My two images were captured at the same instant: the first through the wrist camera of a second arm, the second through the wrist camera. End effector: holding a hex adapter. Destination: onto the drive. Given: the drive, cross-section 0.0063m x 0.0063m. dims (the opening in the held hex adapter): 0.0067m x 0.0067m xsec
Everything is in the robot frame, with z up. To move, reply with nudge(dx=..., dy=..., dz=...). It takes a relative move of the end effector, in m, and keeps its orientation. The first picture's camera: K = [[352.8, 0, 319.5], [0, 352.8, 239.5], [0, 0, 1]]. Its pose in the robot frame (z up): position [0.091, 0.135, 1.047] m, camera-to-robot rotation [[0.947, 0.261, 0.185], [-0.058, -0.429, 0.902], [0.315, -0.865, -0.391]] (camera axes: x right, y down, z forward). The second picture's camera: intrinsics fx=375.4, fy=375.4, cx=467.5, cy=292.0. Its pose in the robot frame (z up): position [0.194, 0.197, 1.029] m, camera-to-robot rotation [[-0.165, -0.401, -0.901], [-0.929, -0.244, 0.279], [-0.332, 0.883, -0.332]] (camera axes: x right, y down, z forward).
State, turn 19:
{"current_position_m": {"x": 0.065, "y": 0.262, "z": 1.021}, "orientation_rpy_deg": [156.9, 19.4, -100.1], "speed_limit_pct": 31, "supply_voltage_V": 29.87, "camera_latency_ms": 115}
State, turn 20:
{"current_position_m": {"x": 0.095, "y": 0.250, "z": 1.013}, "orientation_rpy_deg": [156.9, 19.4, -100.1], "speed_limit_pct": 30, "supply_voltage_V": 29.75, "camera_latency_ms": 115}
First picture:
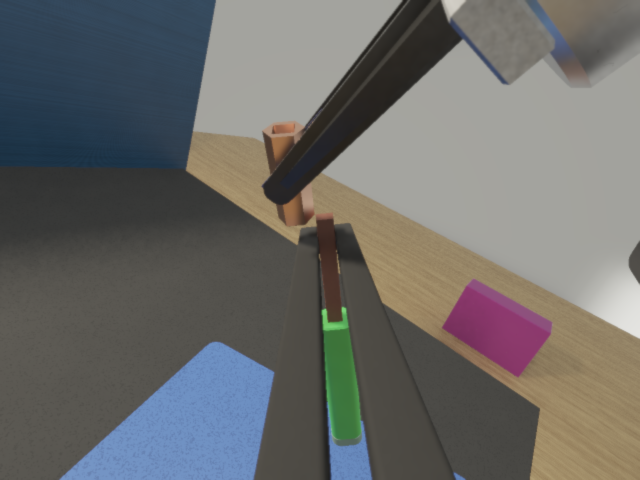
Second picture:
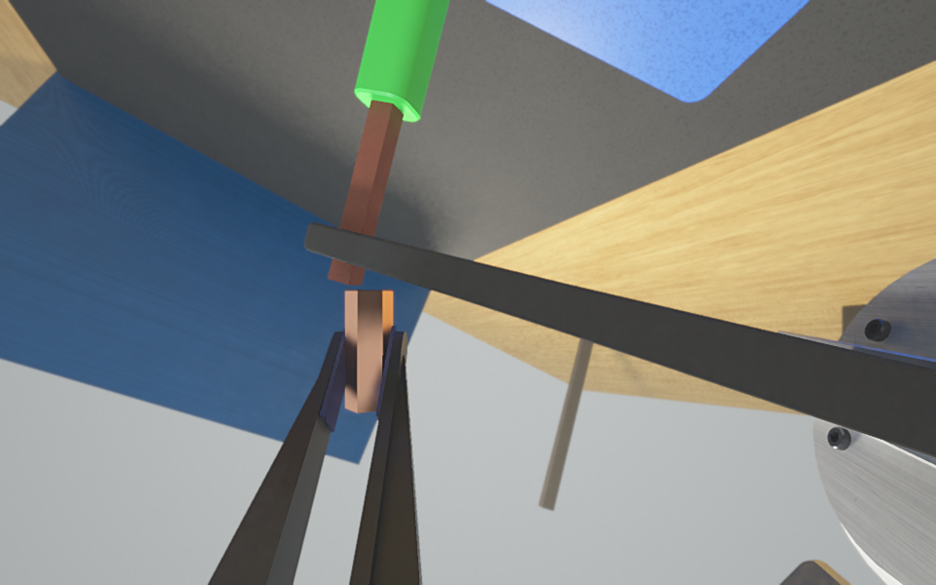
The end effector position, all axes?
{"x": 0.095, "y": 0.250, "z": 1.013}
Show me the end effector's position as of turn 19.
{"x": 0.065, "y": 0.262, "z": 1.021}
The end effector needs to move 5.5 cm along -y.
nudge(dx=0.000, dy=-0.055, dz=0.000)
